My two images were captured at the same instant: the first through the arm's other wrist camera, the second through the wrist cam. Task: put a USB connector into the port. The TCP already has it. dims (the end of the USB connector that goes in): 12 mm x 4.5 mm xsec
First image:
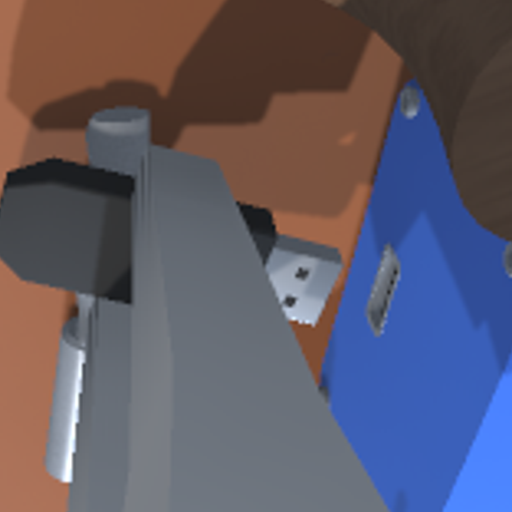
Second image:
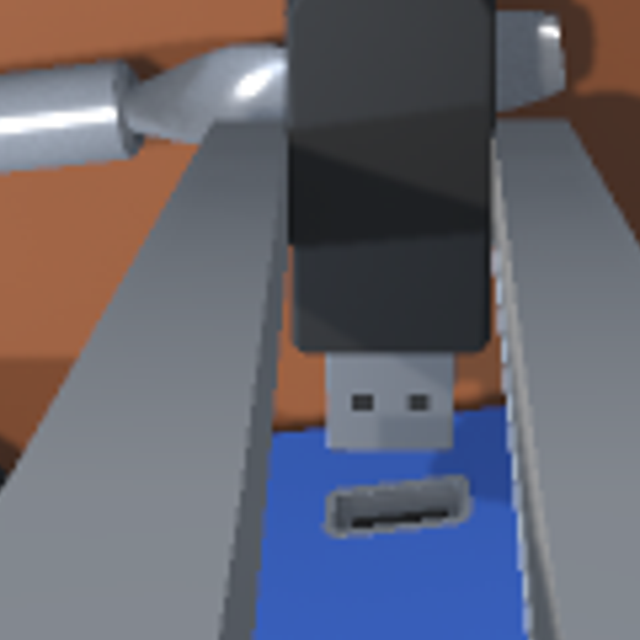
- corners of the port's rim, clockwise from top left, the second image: (335, 496), (459, 481), (461, 516), (334, 531)
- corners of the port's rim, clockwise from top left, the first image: (387, 248), (398, 268), (377, 332), (368, 312)
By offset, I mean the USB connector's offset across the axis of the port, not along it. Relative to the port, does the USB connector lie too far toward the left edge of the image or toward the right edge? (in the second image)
It lies too far toward the right edge.
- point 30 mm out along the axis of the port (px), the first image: (199, 288)
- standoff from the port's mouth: 10 mm
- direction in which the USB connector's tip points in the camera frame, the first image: [0.97, 0.22, 0.14]
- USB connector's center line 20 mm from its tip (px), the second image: (390, 261)
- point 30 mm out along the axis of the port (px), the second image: (343, 275)
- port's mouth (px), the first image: (382, 290)
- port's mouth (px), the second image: (397, 506)
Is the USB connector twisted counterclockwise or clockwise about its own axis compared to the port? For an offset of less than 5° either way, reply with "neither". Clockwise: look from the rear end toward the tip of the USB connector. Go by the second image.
neither
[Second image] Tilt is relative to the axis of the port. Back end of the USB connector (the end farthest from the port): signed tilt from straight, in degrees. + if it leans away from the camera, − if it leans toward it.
5.5°
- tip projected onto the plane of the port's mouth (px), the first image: (385, 287)
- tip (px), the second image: (390, 438)
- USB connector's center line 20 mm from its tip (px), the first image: (205, 258)
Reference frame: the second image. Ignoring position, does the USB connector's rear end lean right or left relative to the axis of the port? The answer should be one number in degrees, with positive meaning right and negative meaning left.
10.3
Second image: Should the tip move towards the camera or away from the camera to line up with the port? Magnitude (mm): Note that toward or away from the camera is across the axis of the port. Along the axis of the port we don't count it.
away, 1 mm
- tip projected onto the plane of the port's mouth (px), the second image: (406, 508)
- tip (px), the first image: (327, 287)
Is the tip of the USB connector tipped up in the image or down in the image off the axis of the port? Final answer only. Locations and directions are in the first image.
down
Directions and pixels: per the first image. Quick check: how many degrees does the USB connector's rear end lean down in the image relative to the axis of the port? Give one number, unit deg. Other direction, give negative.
-11.6
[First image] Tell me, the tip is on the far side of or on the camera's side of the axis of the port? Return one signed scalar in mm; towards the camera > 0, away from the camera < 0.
1
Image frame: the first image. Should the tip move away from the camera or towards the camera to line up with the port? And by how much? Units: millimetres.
away, 1 mm
